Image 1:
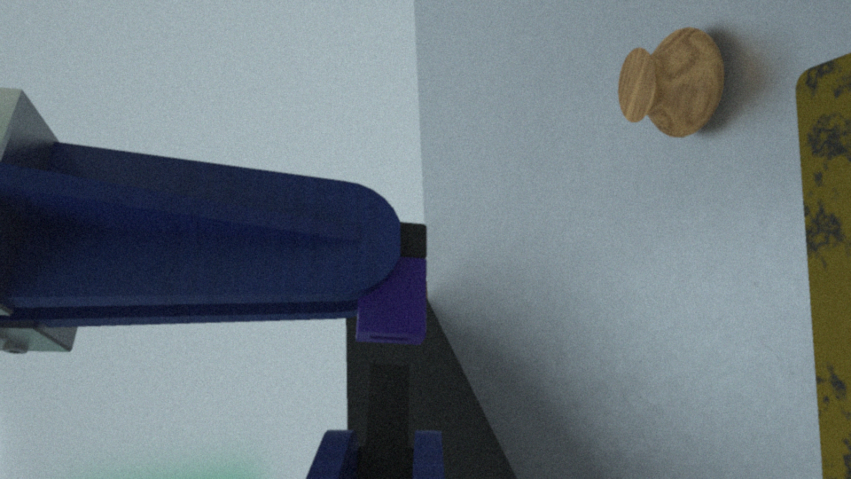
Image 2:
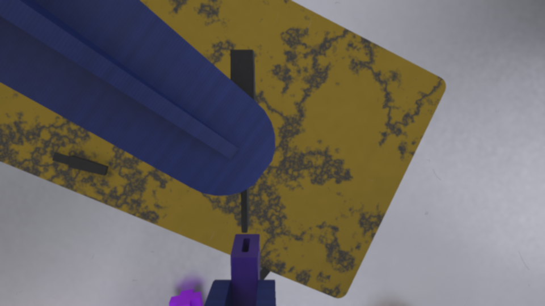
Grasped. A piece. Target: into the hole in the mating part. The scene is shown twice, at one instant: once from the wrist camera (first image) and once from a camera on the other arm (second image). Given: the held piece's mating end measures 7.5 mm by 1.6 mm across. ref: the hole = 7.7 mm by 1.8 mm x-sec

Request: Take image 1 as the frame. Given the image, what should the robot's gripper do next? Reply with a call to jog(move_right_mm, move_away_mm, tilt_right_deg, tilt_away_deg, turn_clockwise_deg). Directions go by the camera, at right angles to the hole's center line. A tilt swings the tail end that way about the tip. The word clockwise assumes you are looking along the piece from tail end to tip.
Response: jog(0.0, 0.0, 0, 0, 0)
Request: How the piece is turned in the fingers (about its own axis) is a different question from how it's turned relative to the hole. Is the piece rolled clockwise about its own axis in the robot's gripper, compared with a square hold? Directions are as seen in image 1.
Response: yes
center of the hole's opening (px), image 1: (390, 338)
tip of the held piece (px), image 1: (389, 365)
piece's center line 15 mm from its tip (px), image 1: (386, 450)
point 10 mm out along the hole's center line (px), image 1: (388, 391)
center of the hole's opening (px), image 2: (245, 244)
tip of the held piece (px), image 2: (245, 226)
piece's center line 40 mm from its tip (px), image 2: (243, 71)
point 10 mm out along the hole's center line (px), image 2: (245, 209)
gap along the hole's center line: 5.2 mm
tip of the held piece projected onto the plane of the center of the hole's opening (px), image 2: (245, 244)
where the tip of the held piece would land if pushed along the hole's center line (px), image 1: (390, 338)
